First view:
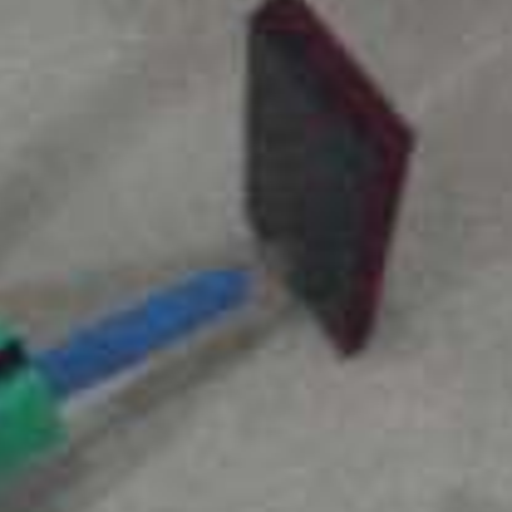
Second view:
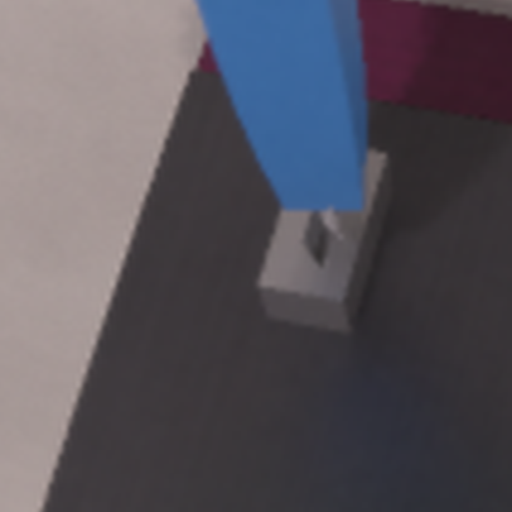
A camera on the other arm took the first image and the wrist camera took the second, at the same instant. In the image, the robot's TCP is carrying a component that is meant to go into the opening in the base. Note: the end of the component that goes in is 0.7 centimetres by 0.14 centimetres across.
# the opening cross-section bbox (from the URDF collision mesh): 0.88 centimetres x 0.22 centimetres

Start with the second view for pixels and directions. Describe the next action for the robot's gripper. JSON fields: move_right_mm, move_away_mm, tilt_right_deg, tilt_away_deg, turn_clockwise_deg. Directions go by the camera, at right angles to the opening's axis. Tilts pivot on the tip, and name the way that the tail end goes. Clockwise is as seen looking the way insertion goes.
{"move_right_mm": -1.2, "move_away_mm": 0.7, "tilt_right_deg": 1, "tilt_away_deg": 1, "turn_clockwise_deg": 12}
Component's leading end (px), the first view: (260, 271)
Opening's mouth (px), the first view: (276, 269)
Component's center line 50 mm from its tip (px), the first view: (72, 366)
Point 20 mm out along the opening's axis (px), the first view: (203, 306)
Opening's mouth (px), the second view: (323, 218)
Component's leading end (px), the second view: (334, 200)
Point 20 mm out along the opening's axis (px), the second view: (291, 84)
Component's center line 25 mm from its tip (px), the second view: (290, 26)
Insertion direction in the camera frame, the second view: [0.00, 0.37, 0.93]
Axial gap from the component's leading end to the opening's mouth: 3.6 mm
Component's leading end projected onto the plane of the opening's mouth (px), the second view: (339, 222)
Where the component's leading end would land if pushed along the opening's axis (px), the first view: (273, 264)
